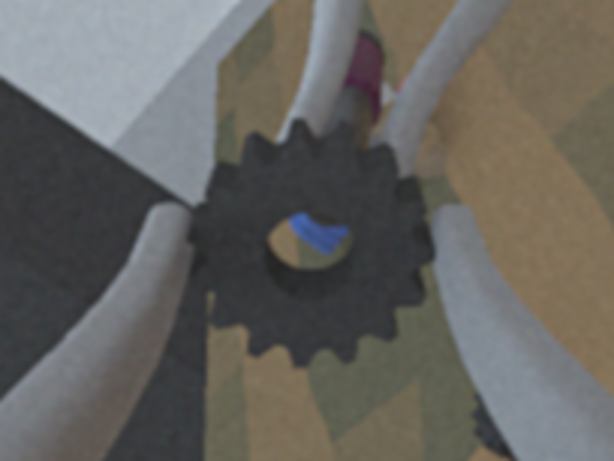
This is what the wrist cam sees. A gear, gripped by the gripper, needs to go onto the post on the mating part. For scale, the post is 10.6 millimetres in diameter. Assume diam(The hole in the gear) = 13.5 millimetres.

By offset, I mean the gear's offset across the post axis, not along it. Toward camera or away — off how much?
3.8 mm away from the camera.
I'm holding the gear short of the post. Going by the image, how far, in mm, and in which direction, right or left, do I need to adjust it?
2.2 mm, right
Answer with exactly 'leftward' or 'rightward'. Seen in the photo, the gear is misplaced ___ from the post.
leftward
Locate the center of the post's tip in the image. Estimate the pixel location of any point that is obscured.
[331, 201]
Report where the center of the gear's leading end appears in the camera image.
[311, 228]
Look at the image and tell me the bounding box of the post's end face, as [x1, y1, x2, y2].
[309, 180, 353, 222]
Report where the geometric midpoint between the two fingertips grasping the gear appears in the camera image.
[312, 232]
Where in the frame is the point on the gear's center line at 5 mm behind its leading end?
[311, 243]
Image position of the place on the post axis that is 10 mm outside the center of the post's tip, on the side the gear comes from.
[326, 228]
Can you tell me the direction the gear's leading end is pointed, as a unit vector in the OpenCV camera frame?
[-0.04, -0.22, 0.97]
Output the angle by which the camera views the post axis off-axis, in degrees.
23
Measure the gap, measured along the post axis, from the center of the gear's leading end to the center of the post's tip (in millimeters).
2.6
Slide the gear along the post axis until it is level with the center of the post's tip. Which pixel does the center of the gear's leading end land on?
[313, 221]
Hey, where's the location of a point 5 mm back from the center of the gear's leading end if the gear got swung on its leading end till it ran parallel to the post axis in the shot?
[308, 242]
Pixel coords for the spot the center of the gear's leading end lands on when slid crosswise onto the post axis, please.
[330, 208]
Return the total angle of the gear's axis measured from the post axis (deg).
5
